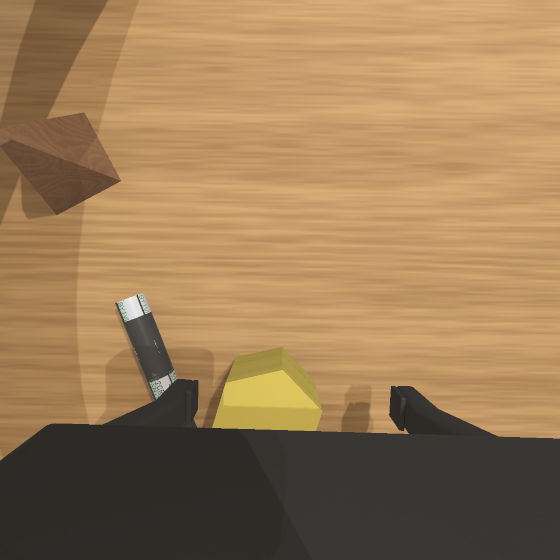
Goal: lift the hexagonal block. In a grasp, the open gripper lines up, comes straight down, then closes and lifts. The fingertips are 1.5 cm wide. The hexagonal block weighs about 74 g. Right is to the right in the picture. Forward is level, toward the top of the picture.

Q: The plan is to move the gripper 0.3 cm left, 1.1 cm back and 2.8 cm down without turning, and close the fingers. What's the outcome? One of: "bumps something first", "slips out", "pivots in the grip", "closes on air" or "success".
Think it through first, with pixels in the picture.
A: Open fingertips: (205, 392) and (369, 397)
Their height above the table: 1.1 cm
Way in: clear.
The fingers overlap it by 2.9 cm from their tips.
Width at the pads: 5.2 cm
Once gripped, the pads press on it about 10° from head-on.
Weight: about 74 g
Center of mass: (267, 405), 0.3 cm horizontally from the middle of where it's gripped
The pads can hold that.
Answer: success

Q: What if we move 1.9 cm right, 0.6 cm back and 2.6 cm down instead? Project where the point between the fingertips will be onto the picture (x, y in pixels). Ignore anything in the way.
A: (325, 388)

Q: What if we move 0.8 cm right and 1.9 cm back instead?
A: (309, 435)

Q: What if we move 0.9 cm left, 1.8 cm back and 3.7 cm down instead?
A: (275, 401)

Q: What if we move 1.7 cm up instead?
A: (295, 413)
